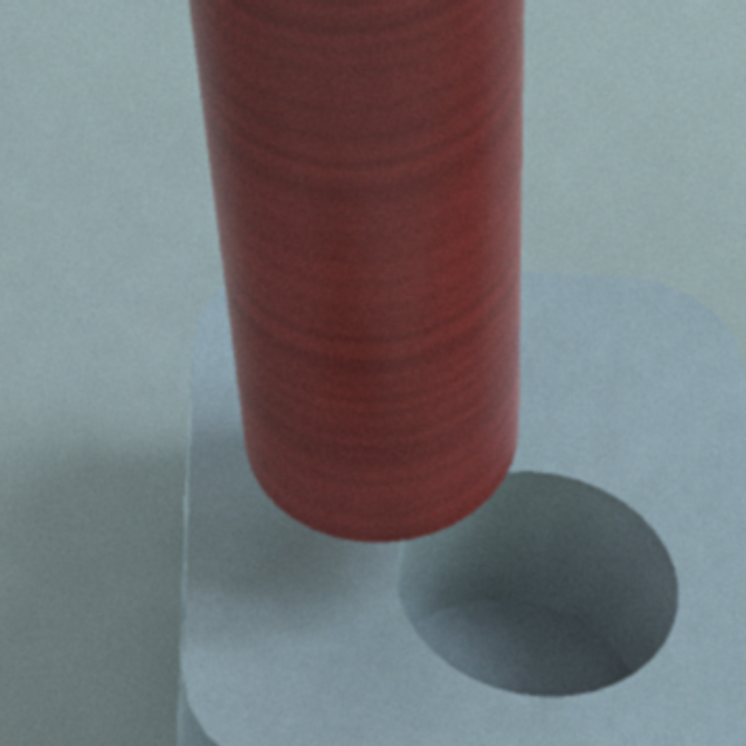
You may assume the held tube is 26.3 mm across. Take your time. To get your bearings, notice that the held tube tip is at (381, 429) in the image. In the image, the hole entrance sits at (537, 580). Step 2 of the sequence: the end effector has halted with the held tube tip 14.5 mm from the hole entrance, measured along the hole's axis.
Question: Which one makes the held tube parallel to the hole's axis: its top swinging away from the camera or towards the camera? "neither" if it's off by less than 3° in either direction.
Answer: Away
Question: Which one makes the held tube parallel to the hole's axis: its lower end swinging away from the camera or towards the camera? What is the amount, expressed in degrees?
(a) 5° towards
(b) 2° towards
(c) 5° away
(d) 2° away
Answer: a
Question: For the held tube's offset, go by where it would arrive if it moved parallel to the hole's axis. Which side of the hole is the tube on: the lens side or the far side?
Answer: the far side
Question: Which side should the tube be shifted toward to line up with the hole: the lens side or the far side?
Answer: the lens side
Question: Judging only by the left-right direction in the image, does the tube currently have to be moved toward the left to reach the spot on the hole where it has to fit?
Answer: No
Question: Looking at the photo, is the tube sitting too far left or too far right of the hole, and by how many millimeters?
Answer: Too far left, 17.6 mm
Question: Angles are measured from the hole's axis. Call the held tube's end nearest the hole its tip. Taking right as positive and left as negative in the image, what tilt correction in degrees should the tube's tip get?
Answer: -6°
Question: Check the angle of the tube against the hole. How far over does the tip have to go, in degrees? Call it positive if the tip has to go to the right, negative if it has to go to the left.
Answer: -6°
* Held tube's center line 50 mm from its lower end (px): (360, 56)
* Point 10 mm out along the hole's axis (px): (551, 517)
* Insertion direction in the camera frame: [-0.07, 0.56, 0.82]
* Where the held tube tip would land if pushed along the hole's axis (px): (368, 524)
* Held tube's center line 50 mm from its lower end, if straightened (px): (437, 25)
